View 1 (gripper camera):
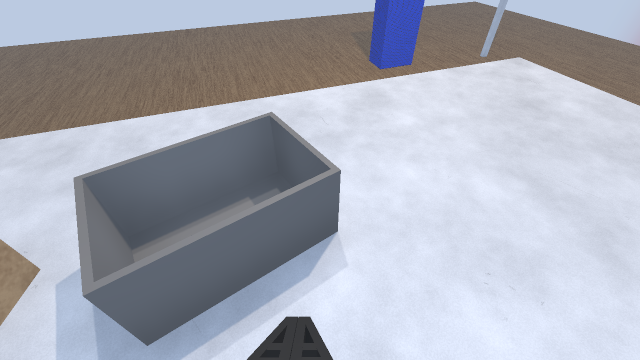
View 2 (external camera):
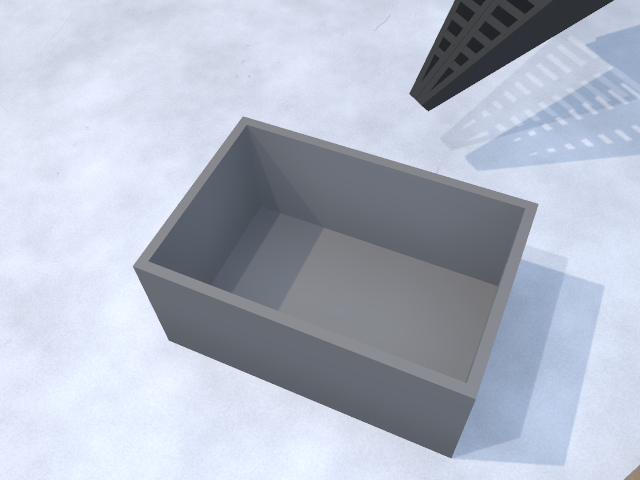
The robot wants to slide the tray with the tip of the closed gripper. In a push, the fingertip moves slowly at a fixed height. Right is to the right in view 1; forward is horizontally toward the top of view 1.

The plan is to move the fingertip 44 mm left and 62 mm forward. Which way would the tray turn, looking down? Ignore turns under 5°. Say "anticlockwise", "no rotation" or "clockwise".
no rotation

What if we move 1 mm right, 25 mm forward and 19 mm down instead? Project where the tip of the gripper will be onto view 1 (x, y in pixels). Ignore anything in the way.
[305, 286]

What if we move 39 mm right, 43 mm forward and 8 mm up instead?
[380, 226]
